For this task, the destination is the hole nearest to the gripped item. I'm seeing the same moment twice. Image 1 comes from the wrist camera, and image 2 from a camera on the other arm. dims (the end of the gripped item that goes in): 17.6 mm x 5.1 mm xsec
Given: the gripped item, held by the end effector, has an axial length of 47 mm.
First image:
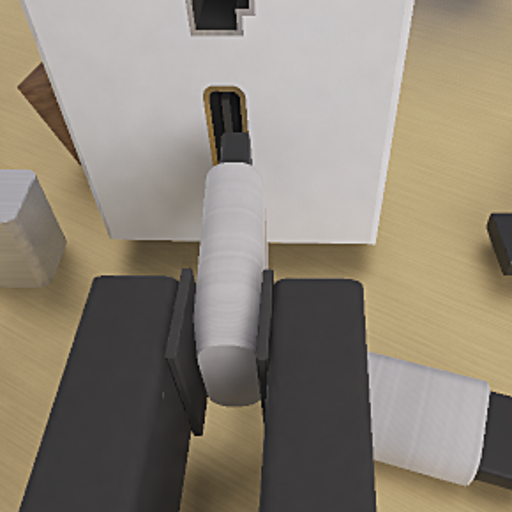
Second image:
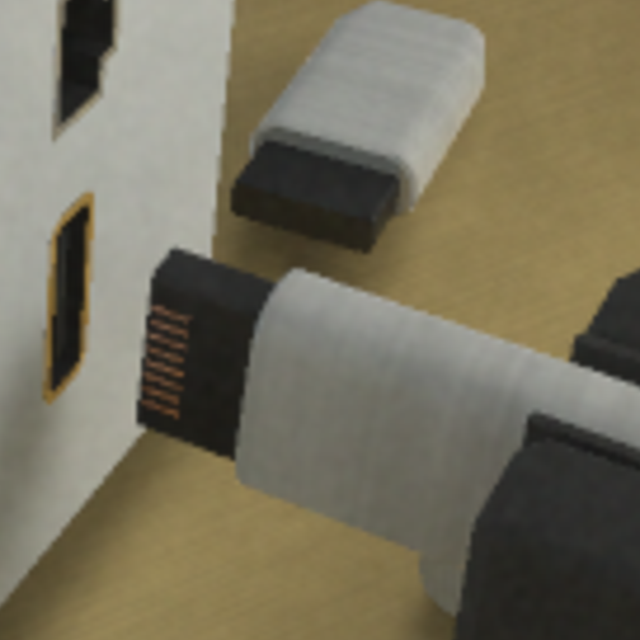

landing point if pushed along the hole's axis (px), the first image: (243, 148)
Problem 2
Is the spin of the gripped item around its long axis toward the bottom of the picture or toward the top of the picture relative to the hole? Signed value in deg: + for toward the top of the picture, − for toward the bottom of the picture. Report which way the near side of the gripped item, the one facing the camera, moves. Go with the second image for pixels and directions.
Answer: -0.3
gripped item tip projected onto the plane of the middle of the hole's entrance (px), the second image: (81, 309)
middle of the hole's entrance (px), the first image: (228, 136)
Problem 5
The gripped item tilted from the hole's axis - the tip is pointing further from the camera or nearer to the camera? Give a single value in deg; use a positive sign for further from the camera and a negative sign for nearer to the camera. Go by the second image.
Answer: -3.6
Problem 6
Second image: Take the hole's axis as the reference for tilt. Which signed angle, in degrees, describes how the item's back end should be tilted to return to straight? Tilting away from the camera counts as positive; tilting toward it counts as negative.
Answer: -3.6°
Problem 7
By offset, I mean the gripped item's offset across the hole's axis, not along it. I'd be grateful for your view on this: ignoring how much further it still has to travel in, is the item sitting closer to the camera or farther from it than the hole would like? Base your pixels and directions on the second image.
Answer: farther
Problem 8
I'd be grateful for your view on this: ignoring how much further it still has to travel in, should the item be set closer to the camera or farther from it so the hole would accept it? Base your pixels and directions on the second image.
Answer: closer
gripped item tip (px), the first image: (240, 171)
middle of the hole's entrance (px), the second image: (68, 299)
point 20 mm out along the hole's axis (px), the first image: (217, 203)
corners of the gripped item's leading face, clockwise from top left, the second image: (175, 241), (157, 395), (133, 428), (150, 273)
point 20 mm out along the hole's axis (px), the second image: (275, 376)
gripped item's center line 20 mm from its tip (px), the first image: (236, 247)
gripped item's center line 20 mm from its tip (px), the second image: (367, 414)
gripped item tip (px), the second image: (154, 336)
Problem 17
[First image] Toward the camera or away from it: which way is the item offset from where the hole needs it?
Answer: Away
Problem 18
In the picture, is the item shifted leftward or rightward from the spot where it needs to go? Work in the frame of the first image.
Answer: It's shifted rightward.
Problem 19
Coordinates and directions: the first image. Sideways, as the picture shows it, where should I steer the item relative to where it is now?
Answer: Further left
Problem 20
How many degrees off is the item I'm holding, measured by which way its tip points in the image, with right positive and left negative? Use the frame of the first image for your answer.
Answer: -3.4°
